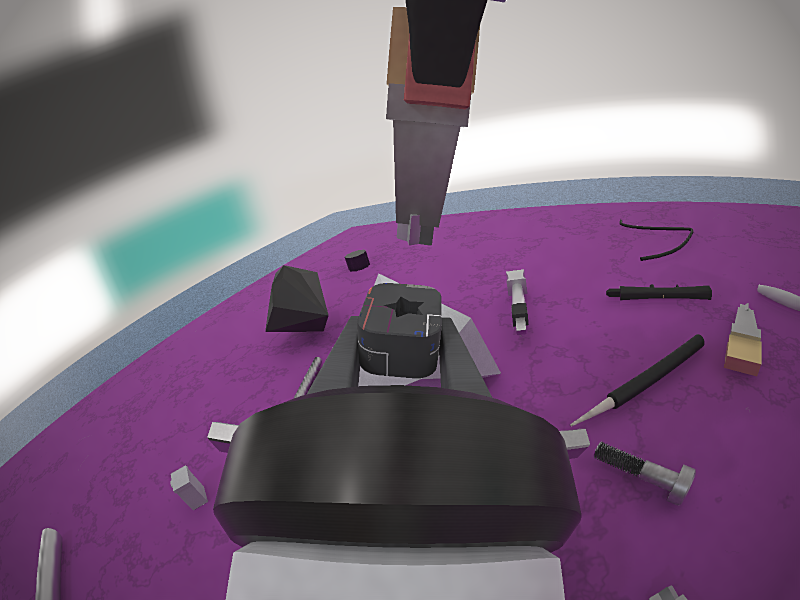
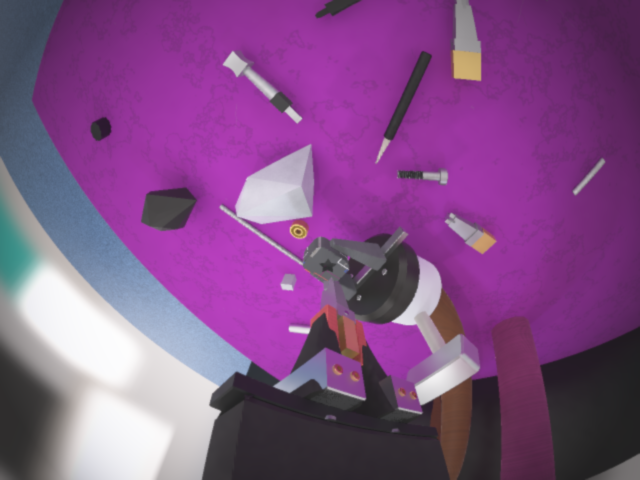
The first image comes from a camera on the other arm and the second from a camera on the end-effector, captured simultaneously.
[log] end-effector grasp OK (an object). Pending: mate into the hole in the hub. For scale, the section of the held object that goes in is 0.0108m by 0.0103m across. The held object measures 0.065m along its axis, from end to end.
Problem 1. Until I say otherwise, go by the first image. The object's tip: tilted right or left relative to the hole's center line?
left
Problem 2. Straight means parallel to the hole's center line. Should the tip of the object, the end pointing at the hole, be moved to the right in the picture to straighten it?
Yes
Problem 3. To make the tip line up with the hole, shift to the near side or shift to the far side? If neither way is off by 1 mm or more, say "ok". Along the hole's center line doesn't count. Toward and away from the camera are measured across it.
ok
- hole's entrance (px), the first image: [405, 306]
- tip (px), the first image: [416, 240]
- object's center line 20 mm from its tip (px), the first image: [422, 171]
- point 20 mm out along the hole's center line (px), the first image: [408, 247]
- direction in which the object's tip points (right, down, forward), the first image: [-0.08, 0.88, 0.48]
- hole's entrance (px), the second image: [327, 266]
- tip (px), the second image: [331, 283]
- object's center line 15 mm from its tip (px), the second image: [332, 297]
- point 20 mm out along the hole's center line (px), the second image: [328, 282]
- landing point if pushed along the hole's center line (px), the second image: [329, 264]
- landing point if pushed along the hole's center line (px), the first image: [412, 307]
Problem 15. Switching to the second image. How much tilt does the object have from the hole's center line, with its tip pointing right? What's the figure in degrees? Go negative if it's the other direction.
-1.0
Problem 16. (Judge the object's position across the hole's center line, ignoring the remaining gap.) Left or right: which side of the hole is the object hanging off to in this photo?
right
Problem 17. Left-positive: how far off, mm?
-2 mm
